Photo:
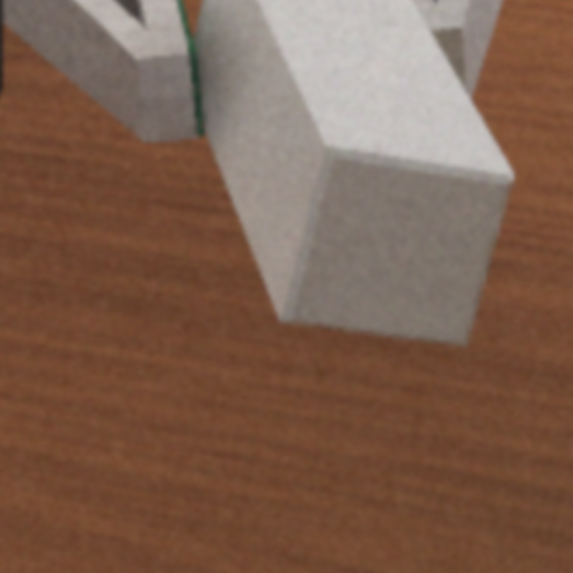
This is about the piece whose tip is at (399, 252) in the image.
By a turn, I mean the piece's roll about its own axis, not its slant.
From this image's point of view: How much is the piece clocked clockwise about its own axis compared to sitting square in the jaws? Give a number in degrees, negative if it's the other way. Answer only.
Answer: +17.6

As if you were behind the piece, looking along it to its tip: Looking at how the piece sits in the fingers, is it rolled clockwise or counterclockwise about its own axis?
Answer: Counterclockwise

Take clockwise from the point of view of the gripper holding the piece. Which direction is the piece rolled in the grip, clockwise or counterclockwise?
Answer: Counterclockwise

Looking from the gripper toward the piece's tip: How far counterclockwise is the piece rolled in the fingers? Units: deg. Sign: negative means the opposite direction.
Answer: +17.6
